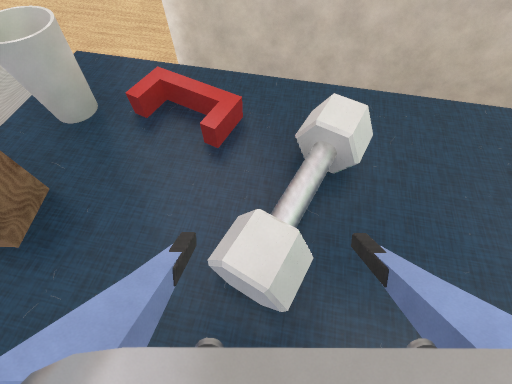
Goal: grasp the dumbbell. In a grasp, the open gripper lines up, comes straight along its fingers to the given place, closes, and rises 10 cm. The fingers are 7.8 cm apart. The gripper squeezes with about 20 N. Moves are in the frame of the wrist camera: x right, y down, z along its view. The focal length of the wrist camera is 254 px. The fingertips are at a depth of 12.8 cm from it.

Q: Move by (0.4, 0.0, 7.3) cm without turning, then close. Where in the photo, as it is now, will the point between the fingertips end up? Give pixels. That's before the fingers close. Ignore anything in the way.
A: (272, 222)

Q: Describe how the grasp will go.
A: It slips out of the fingers as they lift.

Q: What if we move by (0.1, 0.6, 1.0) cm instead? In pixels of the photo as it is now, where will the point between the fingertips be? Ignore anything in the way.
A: (274, 247)

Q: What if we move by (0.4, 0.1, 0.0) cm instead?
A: (281, 241)

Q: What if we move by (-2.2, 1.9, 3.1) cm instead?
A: (236, 260)

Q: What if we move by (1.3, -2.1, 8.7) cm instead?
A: (281, 195)

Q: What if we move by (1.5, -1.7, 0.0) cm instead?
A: (303, 206)

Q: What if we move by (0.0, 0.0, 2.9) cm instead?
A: (270, 230)

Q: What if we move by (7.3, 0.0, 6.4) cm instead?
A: (364, 223)

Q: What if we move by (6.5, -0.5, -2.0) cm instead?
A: (431, 237)
